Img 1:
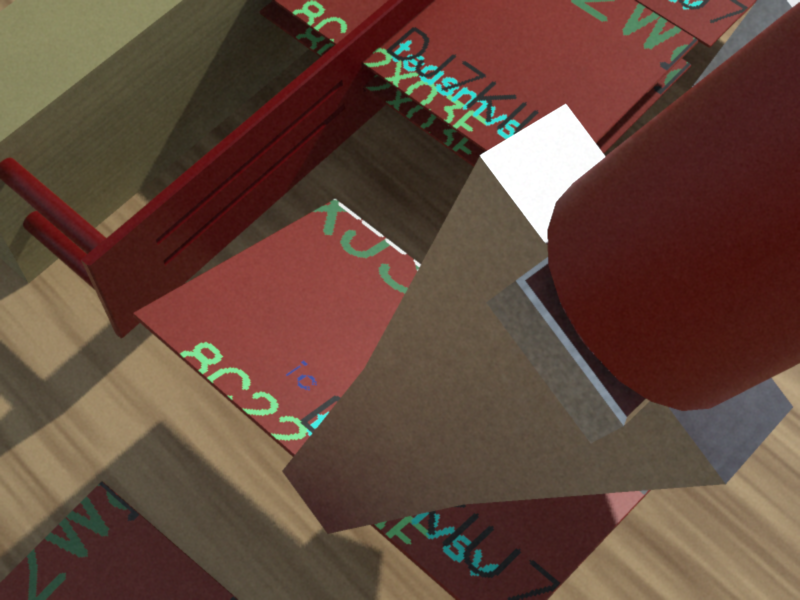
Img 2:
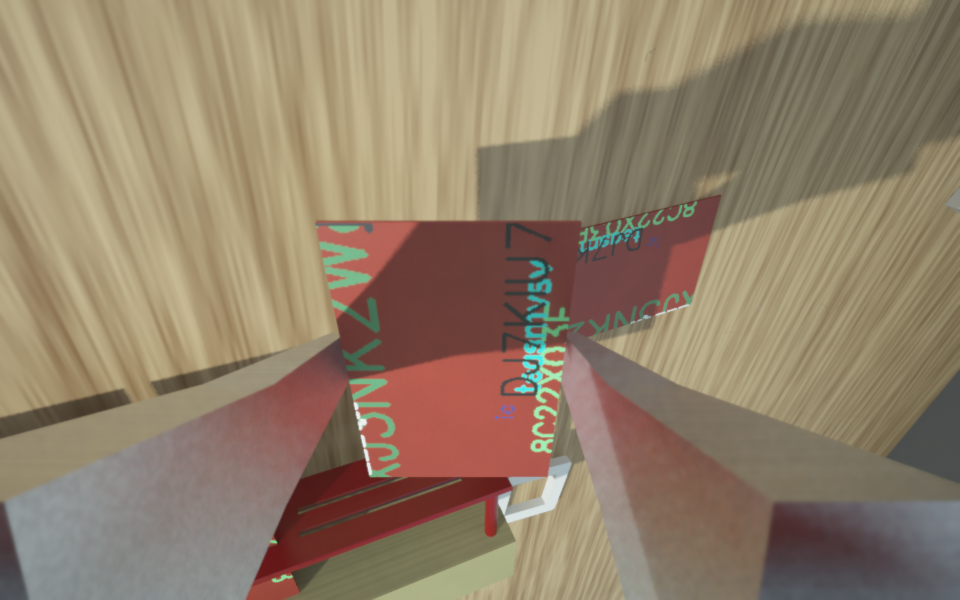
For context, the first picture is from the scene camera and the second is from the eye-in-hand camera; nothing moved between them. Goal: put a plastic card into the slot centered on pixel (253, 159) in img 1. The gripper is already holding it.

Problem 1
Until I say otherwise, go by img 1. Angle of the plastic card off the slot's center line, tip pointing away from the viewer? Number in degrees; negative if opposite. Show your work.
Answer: Tip at [240, 252]
50 mm back along its center line: [437, 413]
If it were straight, that would be at [437, 413]
The difference has a component of 0.6 px away from the viewer
At about 1.49 px/mm, that's 0.6 / 1.49 = 0.4 mm
Its rear end leans asin(0.4 / 50) = 0° that way
So: 0
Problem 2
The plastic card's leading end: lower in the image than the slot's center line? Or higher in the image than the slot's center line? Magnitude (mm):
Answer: 16.2 mm lower
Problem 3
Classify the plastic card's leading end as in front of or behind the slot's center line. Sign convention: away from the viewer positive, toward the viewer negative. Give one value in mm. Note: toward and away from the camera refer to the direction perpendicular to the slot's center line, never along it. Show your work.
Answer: Img 1: tip at [240, 252], slot at [253, 159]
Img 2: tip at [459, 476], slot at [384, 504]
Let g be the gap along the axis, d the offset away from img 1's camera, and s the offset downward in img 1
s ≈ 16.2 mm
In img 1 it looks 8.9 mm out along the axis: 0.88 g + 0.48 d - 0.02 s = 8.9
In img 2 it looks 1.8 mm out along the axis: 0.54 g + 0.77 d + 0.35 s = 1.8
Solving: g = 21.4 mm, d = -20.0 mm
So: -20.0
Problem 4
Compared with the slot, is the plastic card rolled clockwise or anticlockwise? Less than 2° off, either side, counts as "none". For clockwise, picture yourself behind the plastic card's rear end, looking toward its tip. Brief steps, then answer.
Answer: Across its tip, its midline runs from [138, 310] to [329, 202]
Matched to the slot, that would run from [140, 342] to [333, 170]
So it's rolled about 22° clockwise
So: Clockwise
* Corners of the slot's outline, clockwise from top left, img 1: [156, 239], [341, 79], [342, 86], [158, 244]
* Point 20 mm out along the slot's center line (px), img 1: [320, 212]
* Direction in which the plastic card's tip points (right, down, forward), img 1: [-0.74, -0.58, 0.33]
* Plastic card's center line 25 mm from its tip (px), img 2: [456, 421]
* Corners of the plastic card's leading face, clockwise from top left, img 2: [375, 474], [542, 474], [543, 477], [374, 477]
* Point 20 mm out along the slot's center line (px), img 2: [377, 468]
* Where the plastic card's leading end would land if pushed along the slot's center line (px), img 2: [460, 515]
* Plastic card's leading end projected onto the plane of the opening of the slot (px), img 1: [164, 190]
